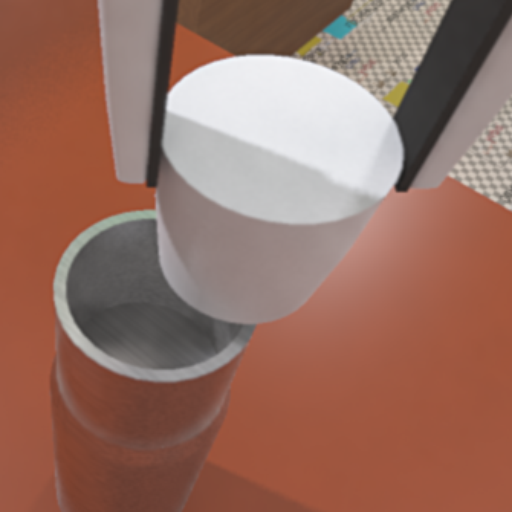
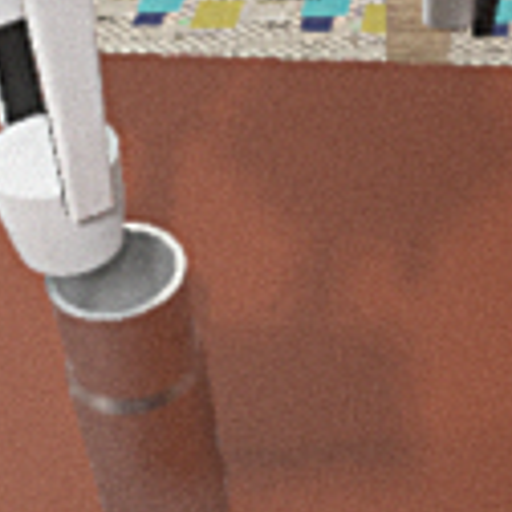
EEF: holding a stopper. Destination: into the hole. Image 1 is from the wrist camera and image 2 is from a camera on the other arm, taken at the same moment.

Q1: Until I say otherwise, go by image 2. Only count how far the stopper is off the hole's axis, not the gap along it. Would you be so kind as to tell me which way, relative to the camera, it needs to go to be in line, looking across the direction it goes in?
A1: Toward the camera
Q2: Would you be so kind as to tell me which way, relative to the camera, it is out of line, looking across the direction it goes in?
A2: Away from the camera
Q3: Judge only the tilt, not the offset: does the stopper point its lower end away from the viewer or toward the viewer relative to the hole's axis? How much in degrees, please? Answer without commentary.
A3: 0 degrees
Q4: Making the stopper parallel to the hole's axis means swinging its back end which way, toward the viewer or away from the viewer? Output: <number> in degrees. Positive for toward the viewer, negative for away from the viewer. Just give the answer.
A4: 0
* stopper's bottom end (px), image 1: (238, 256)
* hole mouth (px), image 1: (156, 288)
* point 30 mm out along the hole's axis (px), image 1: (178, 172)
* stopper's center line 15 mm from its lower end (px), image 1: (256, 200)
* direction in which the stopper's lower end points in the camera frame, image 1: [-0.02, 0.54, 0.84]
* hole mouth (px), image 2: (115, 269)
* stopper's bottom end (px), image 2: (72, 238)
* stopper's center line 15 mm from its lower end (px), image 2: (61, 197)
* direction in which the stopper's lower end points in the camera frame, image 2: [0.07, 0.73, 0.68]
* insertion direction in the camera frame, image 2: [0.06, 0.73, 0.68]
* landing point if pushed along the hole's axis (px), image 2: (74, 247)
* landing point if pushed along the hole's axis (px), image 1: (234, 268)
